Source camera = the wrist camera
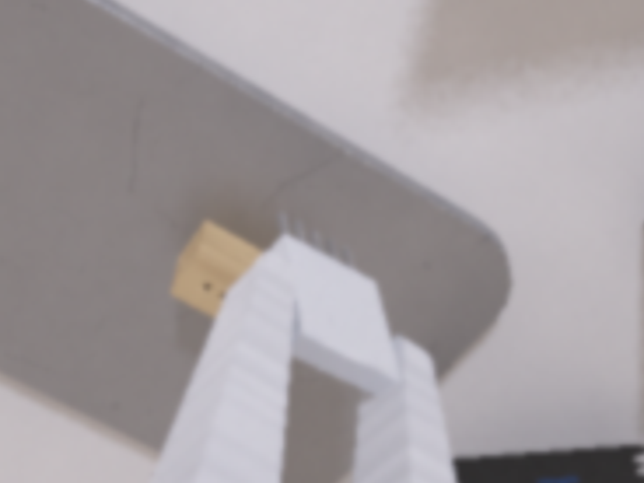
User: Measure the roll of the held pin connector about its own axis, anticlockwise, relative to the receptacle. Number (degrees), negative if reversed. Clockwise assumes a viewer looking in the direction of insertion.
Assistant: -5
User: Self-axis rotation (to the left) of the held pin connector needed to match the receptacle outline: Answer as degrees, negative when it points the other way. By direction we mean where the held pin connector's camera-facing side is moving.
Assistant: 5
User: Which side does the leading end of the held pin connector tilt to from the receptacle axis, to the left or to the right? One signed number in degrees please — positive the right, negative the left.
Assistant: -10
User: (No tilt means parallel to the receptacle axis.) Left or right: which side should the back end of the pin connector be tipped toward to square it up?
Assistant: Left
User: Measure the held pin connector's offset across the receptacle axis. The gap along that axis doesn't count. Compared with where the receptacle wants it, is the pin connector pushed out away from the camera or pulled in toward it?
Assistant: Pulled in
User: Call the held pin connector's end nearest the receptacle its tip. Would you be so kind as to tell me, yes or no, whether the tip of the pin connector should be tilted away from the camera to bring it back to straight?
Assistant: Yes
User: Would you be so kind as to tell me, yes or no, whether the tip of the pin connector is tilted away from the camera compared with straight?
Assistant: No
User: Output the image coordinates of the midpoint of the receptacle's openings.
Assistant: [240, 306]
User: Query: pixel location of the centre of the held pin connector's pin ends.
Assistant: [313, 232]
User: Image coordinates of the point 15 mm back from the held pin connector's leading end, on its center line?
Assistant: [331, 315]
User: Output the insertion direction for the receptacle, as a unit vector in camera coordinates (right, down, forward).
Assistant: [0.08, -0.52, 0.85]
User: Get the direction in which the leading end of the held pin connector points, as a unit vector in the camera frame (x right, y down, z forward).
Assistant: [-0.09, -0.59, 0.80]
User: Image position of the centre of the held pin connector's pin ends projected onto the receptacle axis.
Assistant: [238, 319]
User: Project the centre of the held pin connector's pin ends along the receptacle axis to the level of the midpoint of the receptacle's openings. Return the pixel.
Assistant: [314, 219]
